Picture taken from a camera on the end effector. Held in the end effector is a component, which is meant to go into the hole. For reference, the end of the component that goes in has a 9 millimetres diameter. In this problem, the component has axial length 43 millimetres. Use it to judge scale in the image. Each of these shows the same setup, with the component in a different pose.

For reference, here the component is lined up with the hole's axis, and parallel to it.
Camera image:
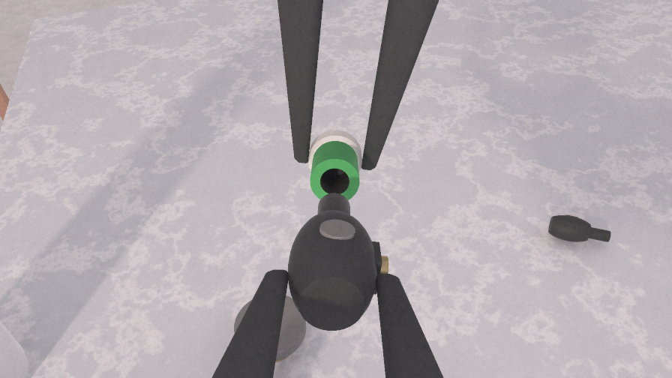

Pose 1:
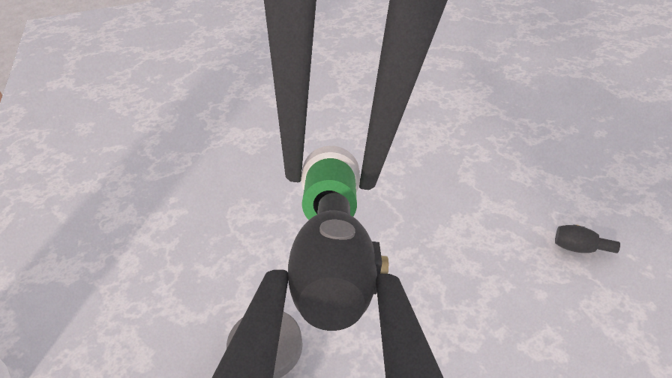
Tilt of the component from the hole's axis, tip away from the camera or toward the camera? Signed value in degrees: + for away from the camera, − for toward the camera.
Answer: 0.0
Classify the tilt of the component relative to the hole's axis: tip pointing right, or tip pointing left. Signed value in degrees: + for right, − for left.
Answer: 0.0
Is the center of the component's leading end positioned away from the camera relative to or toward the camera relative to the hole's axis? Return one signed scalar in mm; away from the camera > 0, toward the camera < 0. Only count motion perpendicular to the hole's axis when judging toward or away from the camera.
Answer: 0.4
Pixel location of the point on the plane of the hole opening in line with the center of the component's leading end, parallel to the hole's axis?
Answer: (334, 206)
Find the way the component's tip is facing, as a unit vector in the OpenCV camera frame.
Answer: [0.01, -0.43, 0.90]

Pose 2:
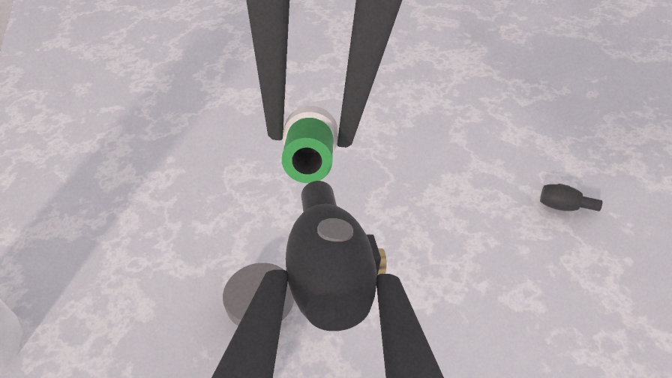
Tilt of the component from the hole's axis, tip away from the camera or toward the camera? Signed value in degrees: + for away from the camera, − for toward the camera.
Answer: -1.6
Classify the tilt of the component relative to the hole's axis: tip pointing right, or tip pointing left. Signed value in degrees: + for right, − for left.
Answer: -8.6
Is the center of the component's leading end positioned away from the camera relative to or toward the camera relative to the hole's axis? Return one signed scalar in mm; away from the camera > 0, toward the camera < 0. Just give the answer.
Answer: 1.3
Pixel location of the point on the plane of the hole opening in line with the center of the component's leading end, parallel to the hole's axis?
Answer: (319, 166)
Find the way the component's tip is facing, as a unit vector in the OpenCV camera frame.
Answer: [-0.13, -0.54, 0.83]

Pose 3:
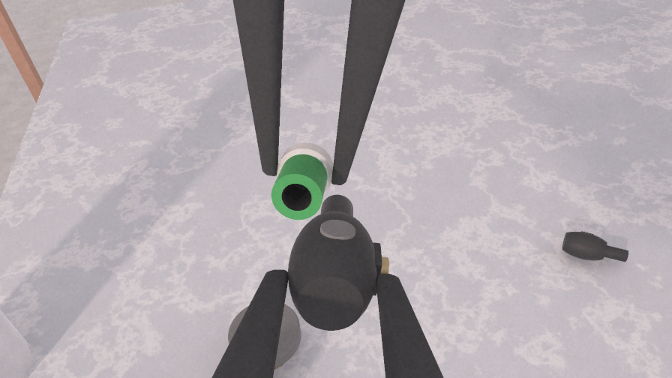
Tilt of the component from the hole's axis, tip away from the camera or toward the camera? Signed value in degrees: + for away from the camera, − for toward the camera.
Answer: 1.3
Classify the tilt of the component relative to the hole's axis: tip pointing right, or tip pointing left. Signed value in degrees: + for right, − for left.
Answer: -2.4
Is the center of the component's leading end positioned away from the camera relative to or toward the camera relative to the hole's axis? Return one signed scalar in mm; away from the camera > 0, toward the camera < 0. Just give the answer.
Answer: -4.6
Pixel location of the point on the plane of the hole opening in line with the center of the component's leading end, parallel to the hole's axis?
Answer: (339, 194)
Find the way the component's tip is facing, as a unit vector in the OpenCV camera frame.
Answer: [0.04, -0.42, 0.91]
